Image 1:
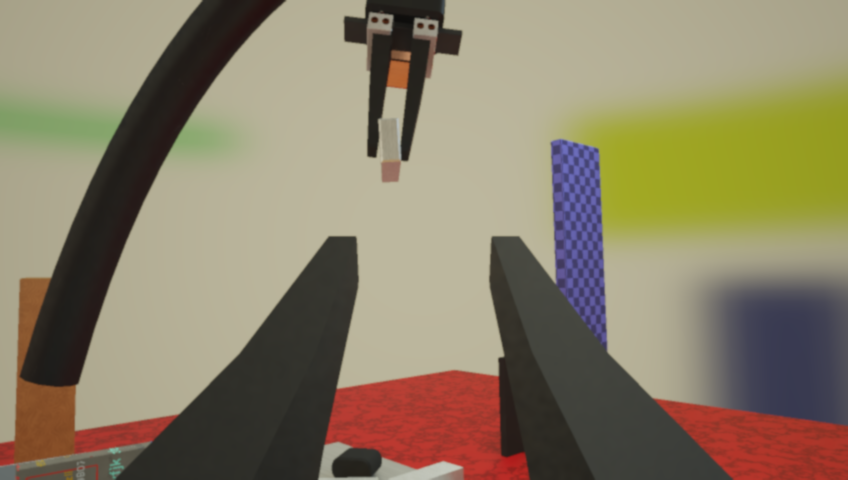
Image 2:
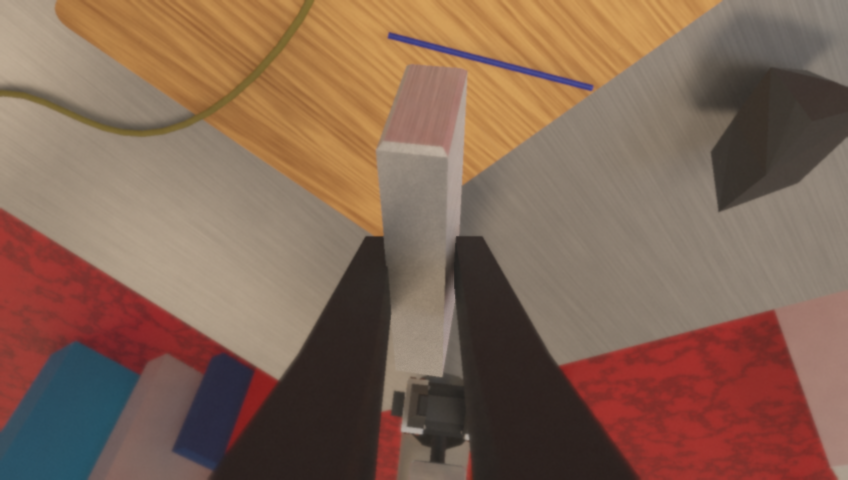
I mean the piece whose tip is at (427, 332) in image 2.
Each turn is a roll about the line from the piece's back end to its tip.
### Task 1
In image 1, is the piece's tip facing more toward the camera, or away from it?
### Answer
Toward

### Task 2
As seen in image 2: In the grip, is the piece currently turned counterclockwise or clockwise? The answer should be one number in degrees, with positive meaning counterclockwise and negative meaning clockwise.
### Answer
-10

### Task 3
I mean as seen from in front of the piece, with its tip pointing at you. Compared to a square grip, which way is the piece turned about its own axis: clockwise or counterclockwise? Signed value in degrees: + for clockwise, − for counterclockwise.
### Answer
-10
